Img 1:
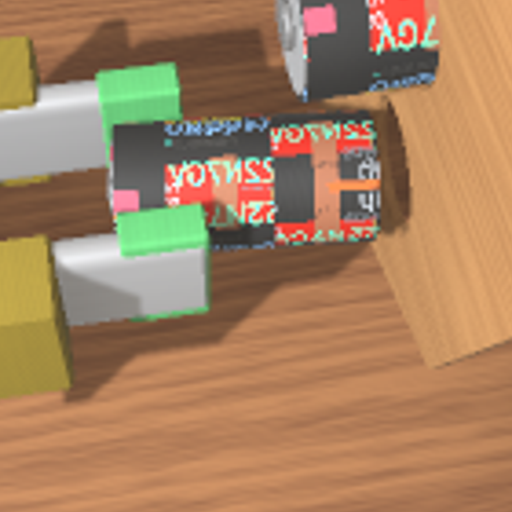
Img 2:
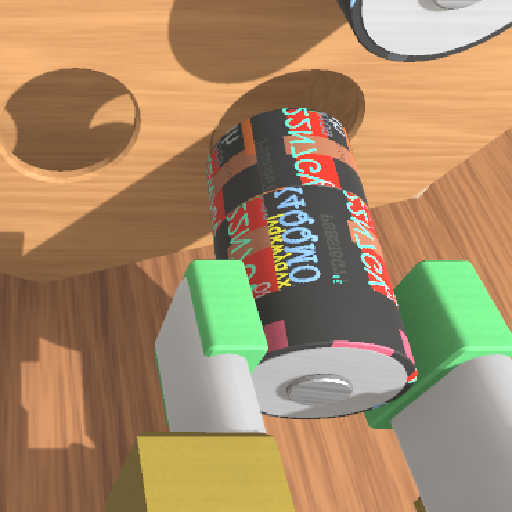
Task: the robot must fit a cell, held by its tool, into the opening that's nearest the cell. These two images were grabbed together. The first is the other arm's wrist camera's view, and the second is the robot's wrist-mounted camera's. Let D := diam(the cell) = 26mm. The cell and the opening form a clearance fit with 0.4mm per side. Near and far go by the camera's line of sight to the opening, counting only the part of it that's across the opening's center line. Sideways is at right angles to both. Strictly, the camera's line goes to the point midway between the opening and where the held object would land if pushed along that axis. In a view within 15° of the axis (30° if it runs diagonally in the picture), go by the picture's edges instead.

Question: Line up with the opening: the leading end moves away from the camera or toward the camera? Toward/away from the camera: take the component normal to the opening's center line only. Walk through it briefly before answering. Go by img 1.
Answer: Img 1: leading end at x=371, y=175, opening at x=390, y=163
Img 2: leading end at x=274, y=160, opening at x=284, y=132
Let g be the gap along the axis, d the offset away from img 1's camera, and s the offset downward in img 1
s ≈ 1.6 mm
In img 1 it looks 4.1 mm out along the axis: 0.98 g + 0.22 d = 4.1
In img 2 it looks -3.3 mm across the axis (right is positive): -0.94 d + 0.34 s = -3.3
Solving: g = 3.3 mm, d = 4.1 mm
So: Toward
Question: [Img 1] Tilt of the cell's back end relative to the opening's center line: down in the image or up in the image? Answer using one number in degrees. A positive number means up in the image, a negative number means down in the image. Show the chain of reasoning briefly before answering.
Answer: Leading end at x=371, y=175
50 mm back along its center line: x=116, y=190
If it were straight, that would be at x=118, y=214
The difference has a component of 24.6 px up in the image
At about 5.14 px/mm, that's 24.6 / 5.14 = 4.8 mm
Its back end leans asin(4.8 / 50) = 6° that way, so its leading end points down in the image
So: +6
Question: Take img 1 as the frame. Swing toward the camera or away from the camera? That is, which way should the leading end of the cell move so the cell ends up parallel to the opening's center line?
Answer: Away
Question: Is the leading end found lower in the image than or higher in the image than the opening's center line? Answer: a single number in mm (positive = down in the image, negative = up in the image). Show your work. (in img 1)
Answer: Leading end at x=371, y=175, opening at x=390, y=163
Gap along the axis ≈ 3.2 mm
Pushed straight in, it lands at x=387, y=172
Its miss has a component of 8.1 px down in the image
Scale that way ≈ 5.14 px/mm
Offset = 8.1 / 5.14 = 1.6 mm
So: +1.6
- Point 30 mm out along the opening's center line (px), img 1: x=237, y=187
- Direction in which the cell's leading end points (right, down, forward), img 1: [1.00, -0.06, 0.01]
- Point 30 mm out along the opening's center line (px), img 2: x=330, y=252
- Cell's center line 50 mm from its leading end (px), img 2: x=318, y=386
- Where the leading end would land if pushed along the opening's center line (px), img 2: x=270, y=148
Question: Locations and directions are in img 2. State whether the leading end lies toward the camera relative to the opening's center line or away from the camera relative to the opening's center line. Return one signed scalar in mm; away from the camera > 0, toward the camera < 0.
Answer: +2.9
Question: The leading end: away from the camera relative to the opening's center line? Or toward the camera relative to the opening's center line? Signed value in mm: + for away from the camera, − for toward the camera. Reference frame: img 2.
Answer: +2.9
